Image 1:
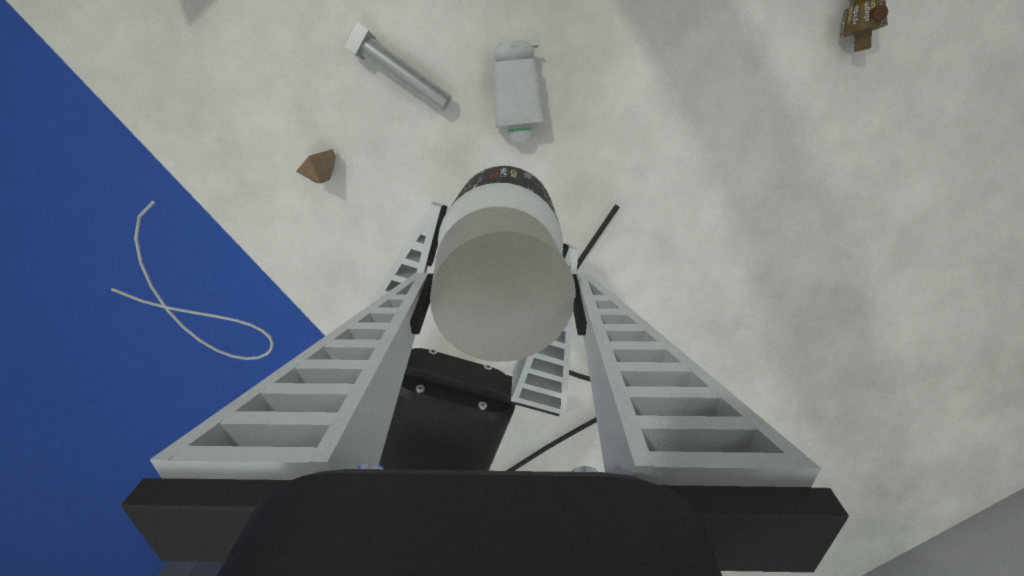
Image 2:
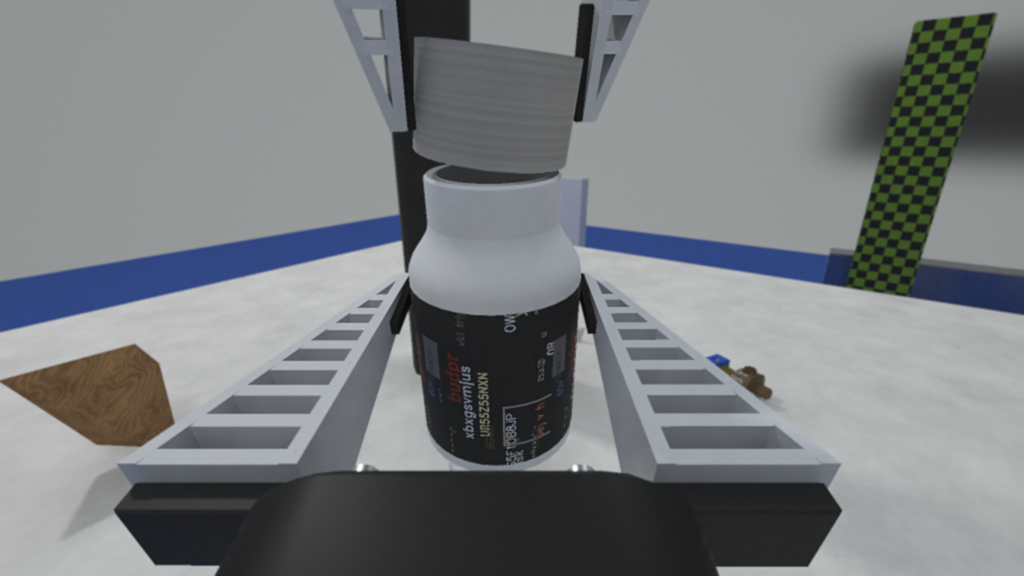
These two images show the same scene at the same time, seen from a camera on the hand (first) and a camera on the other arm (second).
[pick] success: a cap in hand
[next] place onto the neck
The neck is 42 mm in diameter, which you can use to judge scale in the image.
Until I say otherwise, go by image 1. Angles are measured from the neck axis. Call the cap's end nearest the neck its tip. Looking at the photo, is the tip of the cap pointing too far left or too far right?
It's pointing too far left.
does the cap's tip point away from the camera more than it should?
no
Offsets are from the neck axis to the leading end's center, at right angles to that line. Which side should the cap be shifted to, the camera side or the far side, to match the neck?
The far side, 3.5 mm.
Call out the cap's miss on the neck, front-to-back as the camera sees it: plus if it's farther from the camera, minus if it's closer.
-3.5 mm
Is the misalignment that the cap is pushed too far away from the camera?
No
